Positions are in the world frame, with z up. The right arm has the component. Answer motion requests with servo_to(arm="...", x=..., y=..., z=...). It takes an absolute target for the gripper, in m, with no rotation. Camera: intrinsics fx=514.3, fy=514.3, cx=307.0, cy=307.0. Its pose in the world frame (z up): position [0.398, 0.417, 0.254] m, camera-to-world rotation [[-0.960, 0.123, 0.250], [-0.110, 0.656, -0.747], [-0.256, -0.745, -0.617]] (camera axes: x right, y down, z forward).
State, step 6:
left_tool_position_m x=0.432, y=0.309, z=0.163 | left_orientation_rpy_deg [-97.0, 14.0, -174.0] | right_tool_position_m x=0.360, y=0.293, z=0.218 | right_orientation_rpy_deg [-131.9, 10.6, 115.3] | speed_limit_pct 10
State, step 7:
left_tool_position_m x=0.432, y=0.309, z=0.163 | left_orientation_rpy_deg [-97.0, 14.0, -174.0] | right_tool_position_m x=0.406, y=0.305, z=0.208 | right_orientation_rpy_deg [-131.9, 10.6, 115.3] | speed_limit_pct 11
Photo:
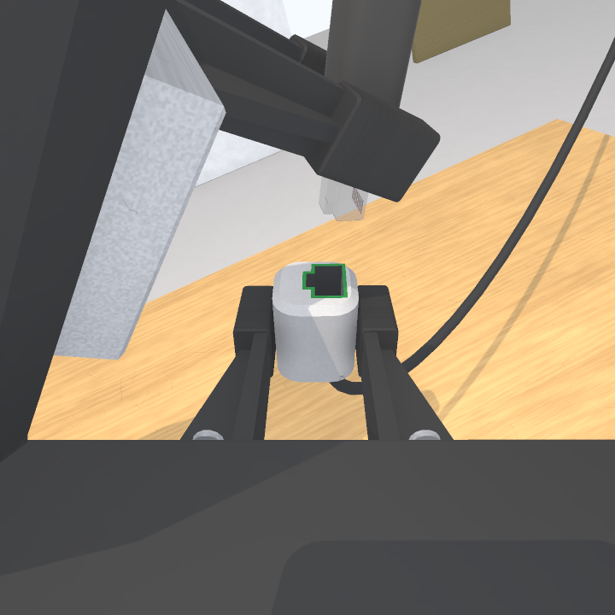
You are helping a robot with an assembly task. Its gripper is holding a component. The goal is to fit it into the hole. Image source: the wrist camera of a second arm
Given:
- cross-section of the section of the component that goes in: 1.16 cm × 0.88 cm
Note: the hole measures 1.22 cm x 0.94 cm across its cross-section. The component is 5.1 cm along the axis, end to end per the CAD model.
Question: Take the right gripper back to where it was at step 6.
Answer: servo_to(arm="right", x=0.360, y=0.293, z=0.218)
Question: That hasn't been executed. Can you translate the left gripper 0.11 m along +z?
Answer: servo_to(arm="left", x=0.432, y=0.309, z=0.273)
